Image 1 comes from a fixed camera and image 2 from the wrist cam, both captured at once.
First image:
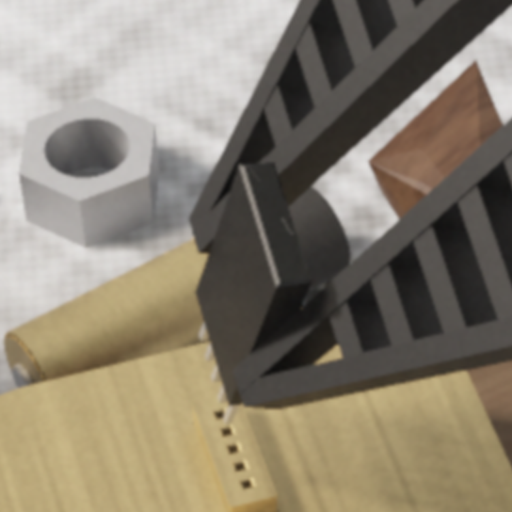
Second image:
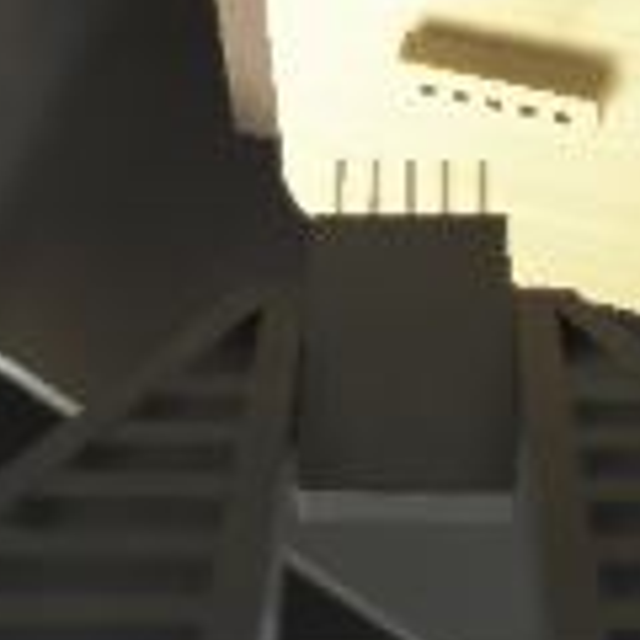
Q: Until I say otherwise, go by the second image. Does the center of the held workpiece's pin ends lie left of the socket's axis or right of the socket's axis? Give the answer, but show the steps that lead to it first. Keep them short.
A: Tip at (411,162), socket at (494,104)
Gap along the axis ≈ 6.4 mm
Pushed straight in, it lands at (434,94)
Its miss has a component of 59.0 px left
Scale that way ≈ 13.62 px/mm
Offset = 59.0 / 13.62 = 4.3 mm
Answer: Left

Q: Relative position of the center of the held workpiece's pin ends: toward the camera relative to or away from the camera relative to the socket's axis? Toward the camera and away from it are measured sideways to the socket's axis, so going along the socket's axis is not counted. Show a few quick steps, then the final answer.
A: The second image: tip at (411,162), socket at (494,104)
The first image: tip at (215,378), socket at (233,448)
Let g be the gap along the axis, d the offset away from the second image's camera, and s the offset to the right in the second image
s ≈ -4.3 mm
In the second image it looks 5.9 mm out along the axis: 0.8 g + 0.6 d + 0.01 s = 5.9
In the first image it looks -1.4 mm across the axis (right is positive): -1.0 d + 0.02 s = -1.4
Solving: g = 6.4 mm, d = 1.3 mm
Answer: Away

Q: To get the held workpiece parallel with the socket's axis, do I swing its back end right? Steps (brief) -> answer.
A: Tip at (411,162)
30 mm back along its center line: (407,492)
If it were straight, that would be at (283,521)
The difference has a component of 106.6 px right
At about 15.7 px/mm, that's 106.6 / 15.7 = 6.8 mm
Its back end leans asin(6.8 / 30) = 13° that way, so its tip points left
Answer: No

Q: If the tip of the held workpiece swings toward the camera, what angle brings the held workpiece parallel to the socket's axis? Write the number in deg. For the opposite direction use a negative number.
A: 13
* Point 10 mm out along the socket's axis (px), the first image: (228,385)
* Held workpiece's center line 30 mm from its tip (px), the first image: (273,227)
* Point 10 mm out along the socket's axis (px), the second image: (458,212)
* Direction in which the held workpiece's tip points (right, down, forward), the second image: [0.00, -0.74, 0.67]
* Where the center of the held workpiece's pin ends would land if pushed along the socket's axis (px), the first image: (218,418)

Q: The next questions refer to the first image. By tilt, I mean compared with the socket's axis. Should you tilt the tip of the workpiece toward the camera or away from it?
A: toward

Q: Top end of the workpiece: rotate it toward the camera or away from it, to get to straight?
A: Away

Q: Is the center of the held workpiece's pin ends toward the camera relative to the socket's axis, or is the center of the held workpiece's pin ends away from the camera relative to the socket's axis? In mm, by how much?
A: Away, 4.3 mm

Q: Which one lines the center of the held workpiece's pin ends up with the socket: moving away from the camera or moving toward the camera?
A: Toward
